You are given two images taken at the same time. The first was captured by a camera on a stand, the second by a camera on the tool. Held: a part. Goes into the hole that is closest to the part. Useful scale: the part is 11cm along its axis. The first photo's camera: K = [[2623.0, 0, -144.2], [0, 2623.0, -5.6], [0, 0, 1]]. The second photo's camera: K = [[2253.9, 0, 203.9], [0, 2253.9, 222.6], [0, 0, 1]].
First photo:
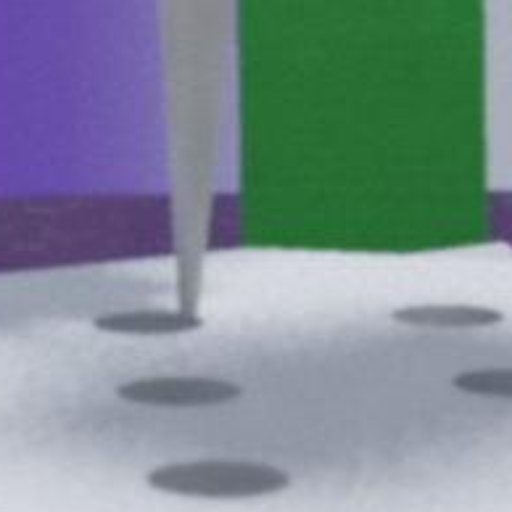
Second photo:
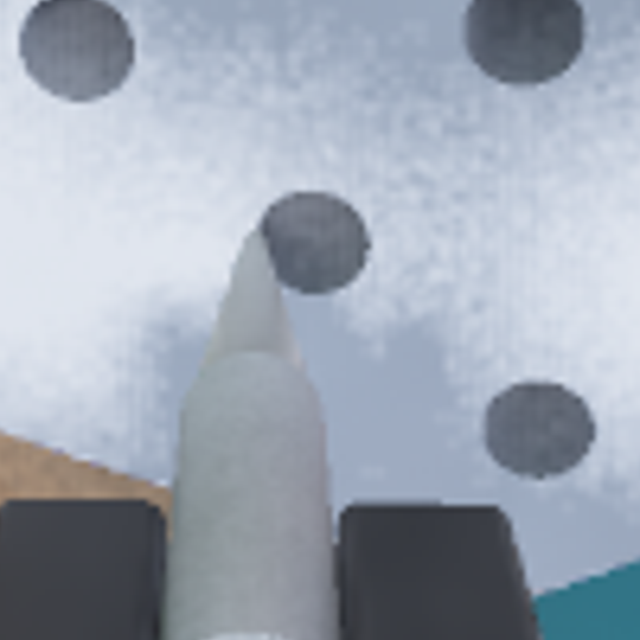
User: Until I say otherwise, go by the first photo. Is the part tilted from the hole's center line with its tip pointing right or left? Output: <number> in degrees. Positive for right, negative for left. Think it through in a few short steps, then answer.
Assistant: Tip at (188, 311)
30 mm back along its center line: (194, 53)
If it were straight, that would be at (183, 43)
The difference has a component of 9.8 px right
At about 9.21 px/mm, that's 9.8 / 9.21 = 1.1 mm
Its back end leans asin(1.1 / 30) = 2° that way, so its tip points left
So: -2
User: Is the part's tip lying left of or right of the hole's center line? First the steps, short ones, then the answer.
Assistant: Tip at (188, 311), hole at (148, 322)
Gap along the axis ≈ 0.4 mm
Pushed straight in, it lands at (188, 314)
Its miss has a component of 41.1 px right
Scale that way ≈ 9.09 px/mm
Offset = 41.1 / 9.09 = 4.5 mm
So: right
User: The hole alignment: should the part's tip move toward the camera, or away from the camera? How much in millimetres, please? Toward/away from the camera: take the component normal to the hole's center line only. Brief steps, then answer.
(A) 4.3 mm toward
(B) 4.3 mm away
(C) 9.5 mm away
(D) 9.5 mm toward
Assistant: The first photo: tip at (188, 311), hole at (148, 322)
The second photo: tip at (254, 240), hole at (312, 243)
Let g be the gap along the axis, d the offset away from the first photo's camera, and s the offset to the right in the first photo
s ≈ 4.5 mm
In the first photo it looks 1.2 mm out along the axis: 0.98 g + 0.2 d = 1.2
In the second photo it looks 1.0 mm out along the axis: 0.43 g + 0.74 d - 0.52 s = 1.0
Solving: g = 0.3 mm, d = 4.3 mm
So: A
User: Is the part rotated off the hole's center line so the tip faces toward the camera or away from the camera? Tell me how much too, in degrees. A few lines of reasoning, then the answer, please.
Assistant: If it were straight, the part would be seen about 79° from end-on
It's seen about 68° from end-on
Its back end leans 79 - 68 = 11° toward the camera, so its tip points away from the camera
So: away, 11°
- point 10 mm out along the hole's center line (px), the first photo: (146, 232)
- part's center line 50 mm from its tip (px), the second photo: (252, 397)
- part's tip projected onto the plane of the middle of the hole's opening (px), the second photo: (254, 238)
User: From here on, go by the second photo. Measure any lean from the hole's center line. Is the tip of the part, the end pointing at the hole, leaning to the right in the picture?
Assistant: No
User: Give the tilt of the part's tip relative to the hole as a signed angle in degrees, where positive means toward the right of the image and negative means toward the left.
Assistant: -4°
